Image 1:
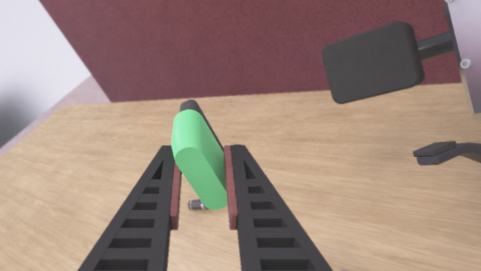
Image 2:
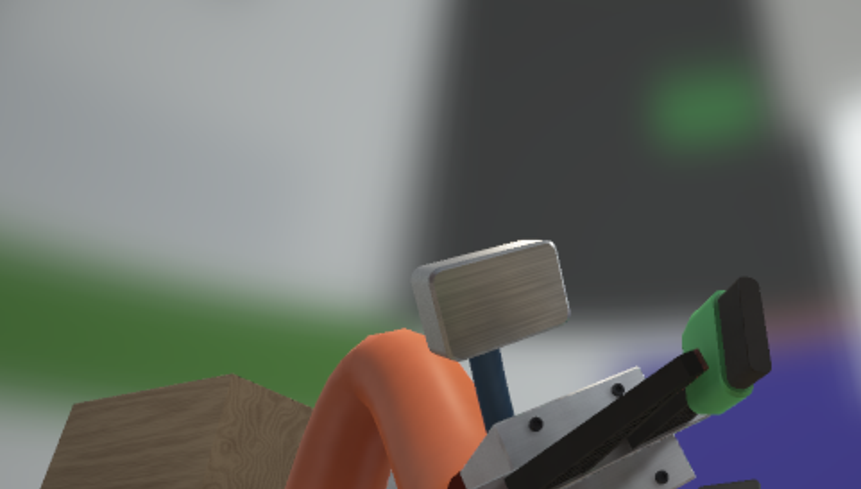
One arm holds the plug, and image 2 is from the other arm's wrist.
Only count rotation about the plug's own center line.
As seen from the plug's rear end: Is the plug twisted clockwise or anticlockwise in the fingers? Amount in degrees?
27 degrees anticlockwise
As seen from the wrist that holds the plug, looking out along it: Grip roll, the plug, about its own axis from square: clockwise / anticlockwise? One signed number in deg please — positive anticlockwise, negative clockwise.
+27
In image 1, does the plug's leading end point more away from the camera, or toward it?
away
